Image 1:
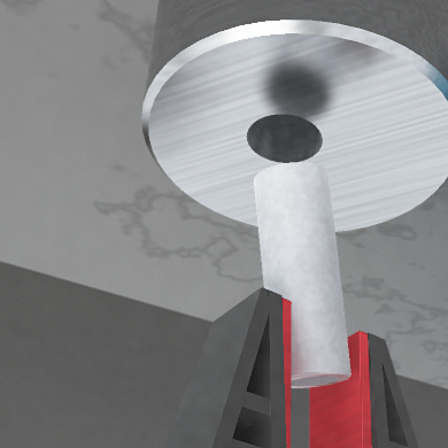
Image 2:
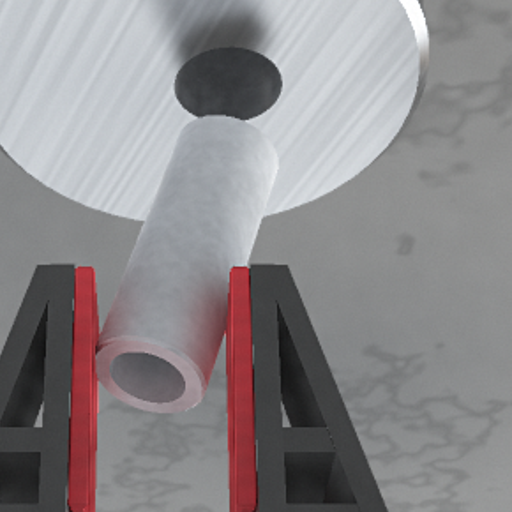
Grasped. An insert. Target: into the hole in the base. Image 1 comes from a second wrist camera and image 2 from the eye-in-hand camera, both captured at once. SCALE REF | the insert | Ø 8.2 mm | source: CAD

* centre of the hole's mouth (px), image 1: [284, 139]
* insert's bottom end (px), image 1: [291, 177]
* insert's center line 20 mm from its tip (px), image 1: [310, 357]
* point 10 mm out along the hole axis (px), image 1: [279, 214]
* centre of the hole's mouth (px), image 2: [228, 86]
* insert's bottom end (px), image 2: [226, 156]
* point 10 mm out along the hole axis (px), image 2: [231, 184]
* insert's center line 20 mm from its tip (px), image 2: [157, 349]
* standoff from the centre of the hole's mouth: 5.9 mm
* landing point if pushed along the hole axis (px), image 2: [225, 99]
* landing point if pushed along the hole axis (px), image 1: [294, 133]
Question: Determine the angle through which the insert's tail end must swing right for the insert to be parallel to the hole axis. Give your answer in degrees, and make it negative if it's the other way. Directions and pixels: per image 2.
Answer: 15
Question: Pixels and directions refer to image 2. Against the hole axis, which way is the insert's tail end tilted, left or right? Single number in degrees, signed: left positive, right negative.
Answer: 15
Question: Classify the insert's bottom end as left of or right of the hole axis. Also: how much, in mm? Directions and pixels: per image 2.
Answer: left, 0.3 mm
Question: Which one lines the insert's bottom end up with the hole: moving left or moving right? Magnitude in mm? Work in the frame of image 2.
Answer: right, 0.3 mm
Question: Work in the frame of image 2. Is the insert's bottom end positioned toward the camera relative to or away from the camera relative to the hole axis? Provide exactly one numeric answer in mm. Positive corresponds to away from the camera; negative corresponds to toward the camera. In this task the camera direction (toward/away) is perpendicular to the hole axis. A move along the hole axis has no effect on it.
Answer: 1.5
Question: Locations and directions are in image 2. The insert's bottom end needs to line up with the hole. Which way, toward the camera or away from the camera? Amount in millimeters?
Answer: toward, 1.5 mm
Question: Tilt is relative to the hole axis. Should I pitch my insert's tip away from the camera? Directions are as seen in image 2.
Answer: No.
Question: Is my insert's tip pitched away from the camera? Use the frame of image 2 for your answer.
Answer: Yes.
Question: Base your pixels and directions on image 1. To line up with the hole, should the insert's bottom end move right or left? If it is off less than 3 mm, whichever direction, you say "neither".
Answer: neither
